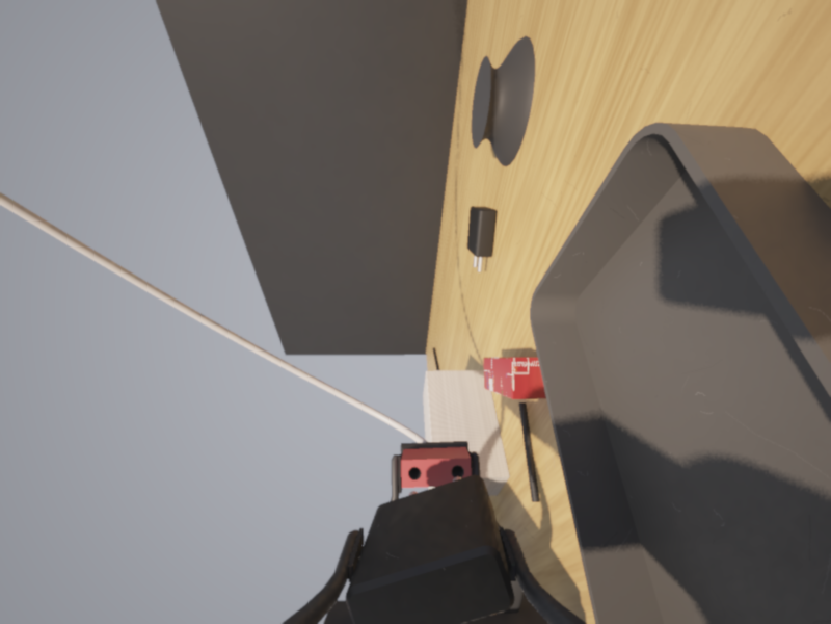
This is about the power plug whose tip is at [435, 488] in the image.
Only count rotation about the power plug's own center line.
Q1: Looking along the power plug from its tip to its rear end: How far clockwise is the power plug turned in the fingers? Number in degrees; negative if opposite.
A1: 18

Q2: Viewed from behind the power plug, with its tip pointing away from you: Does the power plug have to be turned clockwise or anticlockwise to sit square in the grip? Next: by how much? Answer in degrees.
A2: Clockwise, 18°

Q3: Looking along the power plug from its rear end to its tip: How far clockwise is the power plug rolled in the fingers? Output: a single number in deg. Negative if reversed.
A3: -18
